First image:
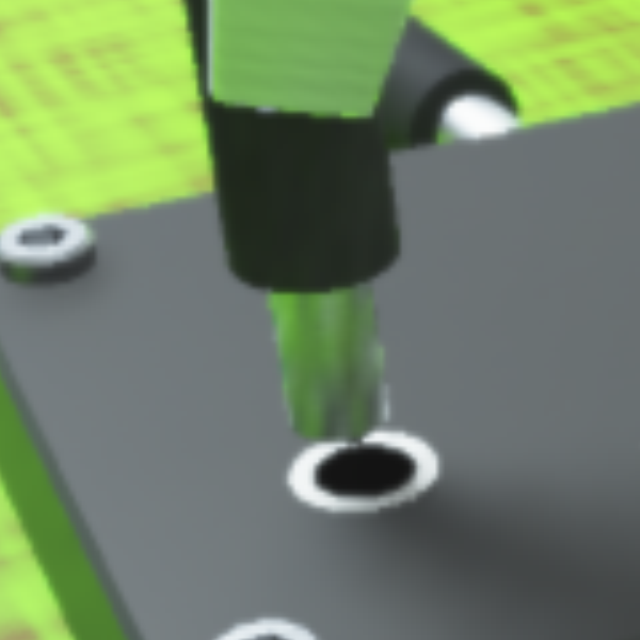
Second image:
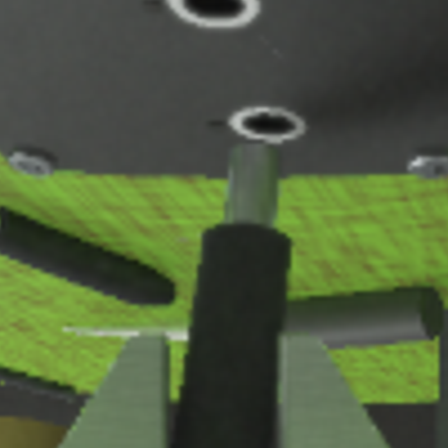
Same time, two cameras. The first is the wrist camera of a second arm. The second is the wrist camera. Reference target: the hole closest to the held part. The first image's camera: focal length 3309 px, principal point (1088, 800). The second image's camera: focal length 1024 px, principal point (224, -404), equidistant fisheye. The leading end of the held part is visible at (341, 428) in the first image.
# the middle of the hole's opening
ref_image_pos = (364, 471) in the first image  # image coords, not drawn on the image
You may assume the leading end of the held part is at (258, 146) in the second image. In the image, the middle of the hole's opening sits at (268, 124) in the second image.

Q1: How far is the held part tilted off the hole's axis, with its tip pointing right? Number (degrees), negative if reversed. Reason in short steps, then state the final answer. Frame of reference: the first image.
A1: Tip at (341, 428)
10 mm back along its center line: (317, 269)
If it were straight, that would be at (316, 269)
The difference has a component of 0.2 px right
At about 18.92 px/mm, that's 0.2 / 18.92 = 0.0 mm
Its rear end leans asin(0.0 / 10) = 0° that way
Answer: 0
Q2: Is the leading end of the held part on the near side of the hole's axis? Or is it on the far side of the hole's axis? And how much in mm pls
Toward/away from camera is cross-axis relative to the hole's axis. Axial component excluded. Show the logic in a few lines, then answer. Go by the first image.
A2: The first image: tip at (341, 428), hole at (364, 471)
The second image: tip at (258, 146), hole at (268, 124)
Let g be the gap along the axis, d the offset away from the first image's camera, and s the offset to the right in the first image
s ≈ -0.9 mm
In the first image it looks 2.5 mm out along the axis: 0.85 g + 0.52 d = 2.5
In the second image it looks -0.9 mm across the axis (right is positive): -1.0 d - 0.02 s = -0.9
Solving: g = 2.4 mm, d = 0.9 mm
Answer: 0.9 mm to the far side
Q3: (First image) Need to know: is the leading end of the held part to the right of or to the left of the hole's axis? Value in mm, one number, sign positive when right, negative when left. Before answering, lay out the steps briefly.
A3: Tip at (341, 428), hole at (364, 471)
Gap along the axis ≈ 2.4 mm
Pushed straight in, it lands at (346, 465)
Its miss has a component of 16.6 px left
Scale that way ≈ 18.15 px/mm
Offset = 16.6 / 18.15 = 0.9 mm
Answer: -0.9
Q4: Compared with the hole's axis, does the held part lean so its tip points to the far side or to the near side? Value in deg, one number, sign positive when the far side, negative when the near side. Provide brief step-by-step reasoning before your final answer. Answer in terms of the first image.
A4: If it were straight, the held part would be seen about 59° from end-on
It's seen about 59° from end-on
Its rear end leans 59 - 59 = 0°
Answer: 0
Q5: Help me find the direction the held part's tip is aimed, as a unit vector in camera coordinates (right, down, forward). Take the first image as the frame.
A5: [-0.01, 0.79, 0.61]
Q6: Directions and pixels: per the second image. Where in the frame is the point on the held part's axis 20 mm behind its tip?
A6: (237, 318)
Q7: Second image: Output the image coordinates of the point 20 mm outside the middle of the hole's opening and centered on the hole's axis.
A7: (250, 294)
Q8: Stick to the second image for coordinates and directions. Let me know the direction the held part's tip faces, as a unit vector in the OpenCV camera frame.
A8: [0.11, -0.56, 0.82]
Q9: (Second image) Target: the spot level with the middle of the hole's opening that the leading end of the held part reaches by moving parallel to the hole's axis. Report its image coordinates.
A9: (260, 127)
